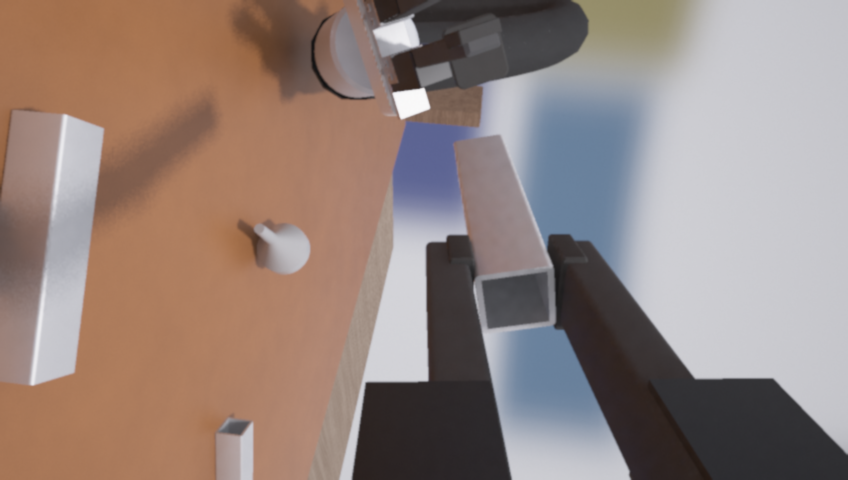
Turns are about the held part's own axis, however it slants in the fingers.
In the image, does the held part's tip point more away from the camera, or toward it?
away
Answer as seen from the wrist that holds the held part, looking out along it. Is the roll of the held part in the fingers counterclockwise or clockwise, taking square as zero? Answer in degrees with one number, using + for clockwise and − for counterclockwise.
-9
